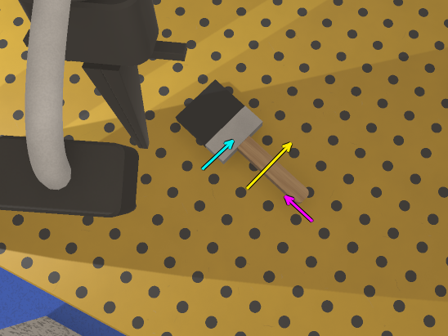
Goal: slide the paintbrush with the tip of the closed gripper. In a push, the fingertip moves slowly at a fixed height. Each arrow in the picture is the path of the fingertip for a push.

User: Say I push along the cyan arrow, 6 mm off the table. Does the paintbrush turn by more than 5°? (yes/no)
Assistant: no
